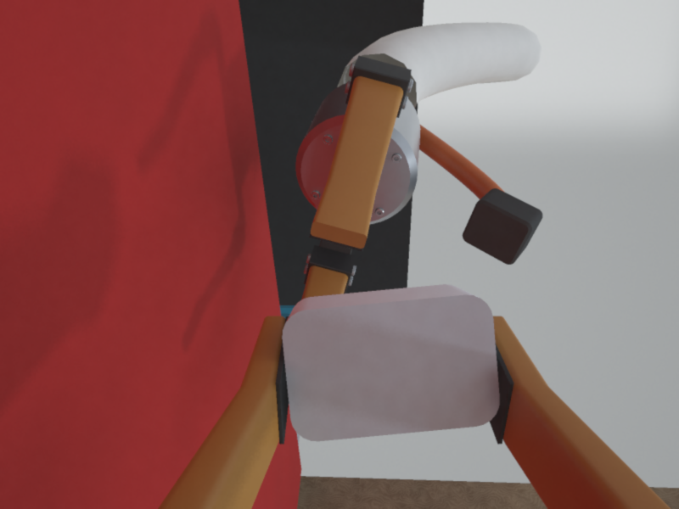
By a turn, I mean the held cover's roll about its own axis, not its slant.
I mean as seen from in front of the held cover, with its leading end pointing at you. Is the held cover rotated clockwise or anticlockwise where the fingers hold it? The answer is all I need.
Clockwise
